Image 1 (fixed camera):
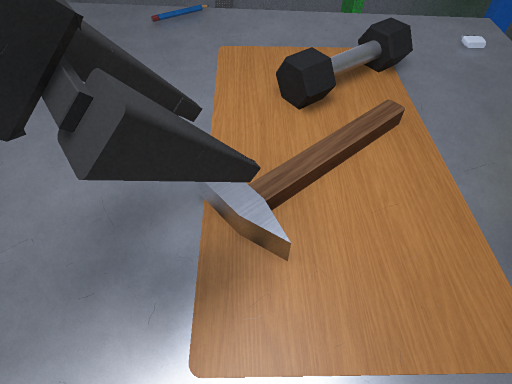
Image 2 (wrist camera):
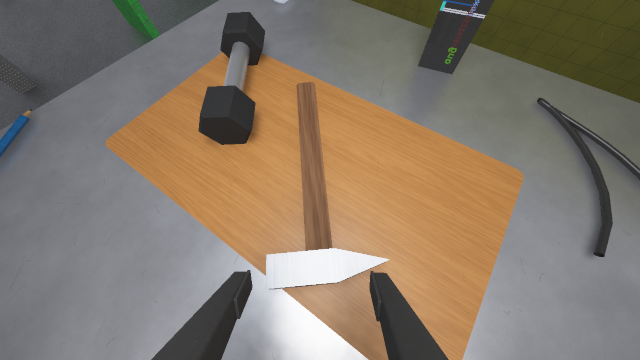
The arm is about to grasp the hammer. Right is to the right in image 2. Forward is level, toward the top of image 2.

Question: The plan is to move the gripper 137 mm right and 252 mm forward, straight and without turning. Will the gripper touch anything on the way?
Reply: No.

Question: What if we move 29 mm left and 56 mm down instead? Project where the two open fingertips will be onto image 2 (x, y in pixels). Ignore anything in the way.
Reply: (236, 282) and (319, 283)

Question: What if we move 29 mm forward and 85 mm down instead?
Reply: (282, 250) and (351, 250)

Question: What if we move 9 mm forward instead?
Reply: (253, 260) and (368, 261)
